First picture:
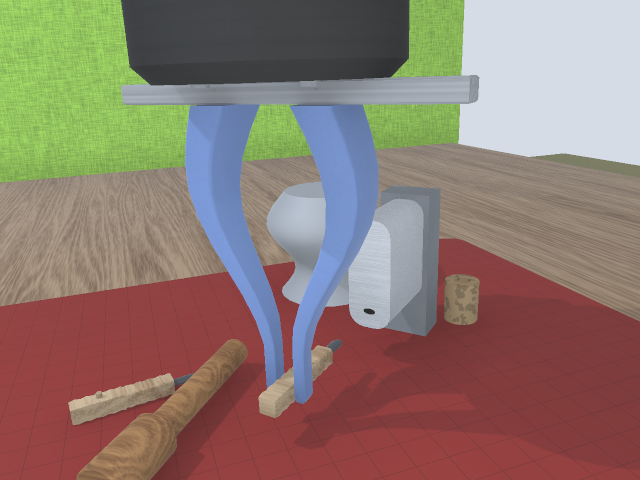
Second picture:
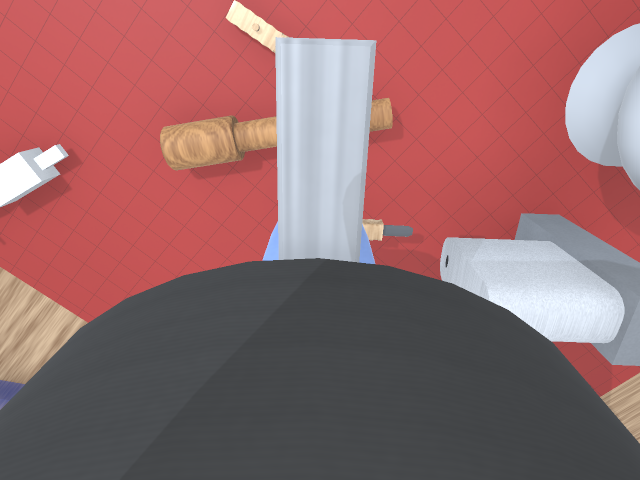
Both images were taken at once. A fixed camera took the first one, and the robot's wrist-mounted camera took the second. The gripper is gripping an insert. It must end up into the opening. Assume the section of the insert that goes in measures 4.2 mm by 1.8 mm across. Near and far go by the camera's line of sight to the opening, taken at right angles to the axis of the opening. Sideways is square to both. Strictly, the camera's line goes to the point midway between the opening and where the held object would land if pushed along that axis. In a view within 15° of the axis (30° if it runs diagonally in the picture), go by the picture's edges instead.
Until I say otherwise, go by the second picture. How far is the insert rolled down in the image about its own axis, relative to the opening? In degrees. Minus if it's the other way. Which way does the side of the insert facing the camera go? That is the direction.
0
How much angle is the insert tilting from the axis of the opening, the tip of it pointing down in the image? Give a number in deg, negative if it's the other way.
1
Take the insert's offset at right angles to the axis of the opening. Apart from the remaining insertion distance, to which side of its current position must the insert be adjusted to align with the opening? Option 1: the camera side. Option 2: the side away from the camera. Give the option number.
1
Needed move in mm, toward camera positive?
5.1 mm
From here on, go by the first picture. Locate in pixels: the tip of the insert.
(339, 341)
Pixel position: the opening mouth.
(369, 311)
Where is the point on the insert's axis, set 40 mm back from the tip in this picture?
(278, 396)
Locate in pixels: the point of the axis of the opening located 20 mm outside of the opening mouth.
(345, 333)
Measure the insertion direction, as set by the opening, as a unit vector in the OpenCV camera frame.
[0.49, -0.28, 0.83]
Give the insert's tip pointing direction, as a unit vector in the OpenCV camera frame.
[0.50, -0.28, 0.82]
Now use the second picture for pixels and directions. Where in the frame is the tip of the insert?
(412, 231)
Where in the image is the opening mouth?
(446, 261)
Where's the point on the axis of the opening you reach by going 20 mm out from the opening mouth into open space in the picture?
(390, 259)
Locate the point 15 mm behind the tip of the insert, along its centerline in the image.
(371, 229)
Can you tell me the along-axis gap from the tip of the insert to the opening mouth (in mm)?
11.3 mm
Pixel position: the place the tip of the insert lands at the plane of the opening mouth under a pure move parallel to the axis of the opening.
(443, 232)
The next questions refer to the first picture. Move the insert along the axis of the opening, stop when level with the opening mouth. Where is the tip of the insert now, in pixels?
(352, 328)
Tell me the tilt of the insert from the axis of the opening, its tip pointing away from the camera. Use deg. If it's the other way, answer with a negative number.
-1
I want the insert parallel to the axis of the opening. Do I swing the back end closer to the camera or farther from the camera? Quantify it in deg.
Closer, 1°
